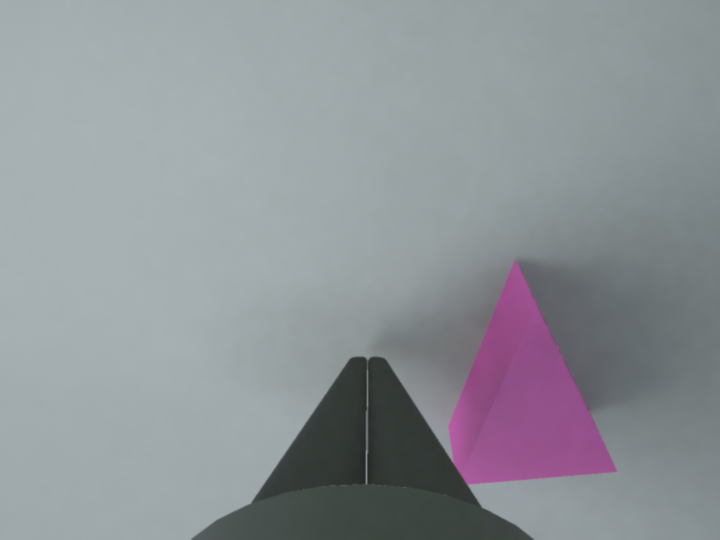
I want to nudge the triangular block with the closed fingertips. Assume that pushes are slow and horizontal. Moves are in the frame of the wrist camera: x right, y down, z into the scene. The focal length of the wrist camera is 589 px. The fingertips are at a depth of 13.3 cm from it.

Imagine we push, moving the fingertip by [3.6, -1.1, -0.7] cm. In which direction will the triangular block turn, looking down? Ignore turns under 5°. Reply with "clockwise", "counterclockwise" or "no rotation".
clockwise
